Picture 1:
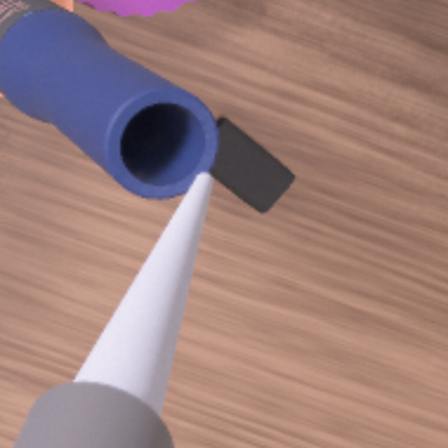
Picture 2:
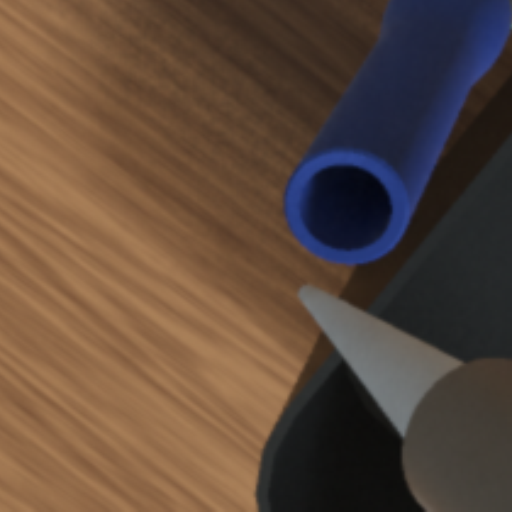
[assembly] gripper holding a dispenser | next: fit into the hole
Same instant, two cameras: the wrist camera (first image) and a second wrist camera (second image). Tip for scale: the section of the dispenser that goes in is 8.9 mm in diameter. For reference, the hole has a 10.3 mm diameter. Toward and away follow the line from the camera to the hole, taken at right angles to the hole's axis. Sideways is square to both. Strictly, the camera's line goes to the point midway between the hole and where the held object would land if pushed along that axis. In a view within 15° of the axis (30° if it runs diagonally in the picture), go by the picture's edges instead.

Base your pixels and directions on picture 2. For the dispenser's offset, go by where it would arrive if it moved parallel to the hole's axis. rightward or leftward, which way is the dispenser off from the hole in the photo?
rightward
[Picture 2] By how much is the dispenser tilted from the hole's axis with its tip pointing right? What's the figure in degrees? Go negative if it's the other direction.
-22
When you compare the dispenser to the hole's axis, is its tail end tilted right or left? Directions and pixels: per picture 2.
right
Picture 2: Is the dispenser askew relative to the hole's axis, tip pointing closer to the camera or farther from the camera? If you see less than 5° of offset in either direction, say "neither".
farther
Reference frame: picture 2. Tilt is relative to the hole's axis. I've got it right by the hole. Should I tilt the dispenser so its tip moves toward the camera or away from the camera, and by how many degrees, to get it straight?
Tip toward the camera, 24°
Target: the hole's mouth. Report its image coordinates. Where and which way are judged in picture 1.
[162, 144]
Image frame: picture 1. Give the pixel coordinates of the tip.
[204, 180]
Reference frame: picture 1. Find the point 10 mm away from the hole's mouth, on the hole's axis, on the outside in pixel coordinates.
[185, 161]
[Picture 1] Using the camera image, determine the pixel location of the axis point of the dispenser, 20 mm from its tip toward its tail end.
[164, 280]
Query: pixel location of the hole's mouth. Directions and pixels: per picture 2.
[345, 207]
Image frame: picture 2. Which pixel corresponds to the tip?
[307, 293]
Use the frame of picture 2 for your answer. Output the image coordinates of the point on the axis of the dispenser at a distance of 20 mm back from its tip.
[373, 348]
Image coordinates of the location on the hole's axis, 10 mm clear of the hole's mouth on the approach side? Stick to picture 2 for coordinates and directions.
[324, 246]
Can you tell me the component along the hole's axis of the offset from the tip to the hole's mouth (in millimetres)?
20.1
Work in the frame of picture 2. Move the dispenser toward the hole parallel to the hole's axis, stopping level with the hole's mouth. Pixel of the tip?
[352, 210]
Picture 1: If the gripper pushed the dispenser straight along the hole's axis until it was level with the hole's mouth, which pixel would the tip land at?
[155, 144]
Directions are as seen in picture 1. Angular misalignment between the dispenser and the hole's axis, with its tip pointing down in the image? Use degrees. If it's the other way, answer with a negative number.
-19
